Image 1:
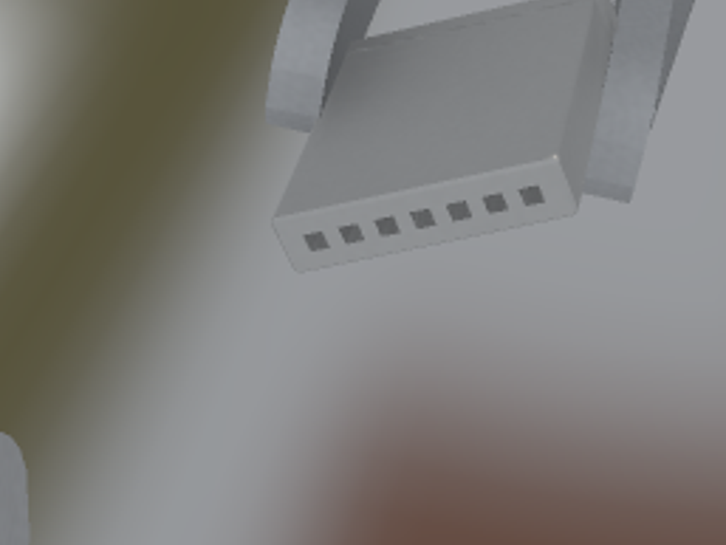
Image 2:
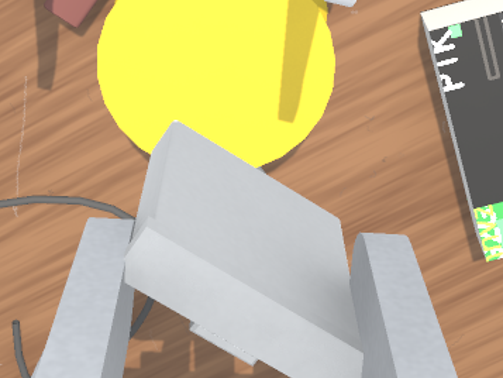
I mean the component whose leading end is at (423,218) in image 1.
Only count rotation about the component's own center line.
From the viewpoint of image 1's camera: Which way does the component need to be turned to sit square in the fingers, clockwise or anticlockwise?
Clockwise
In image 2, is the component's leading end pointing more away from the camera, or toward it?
Away
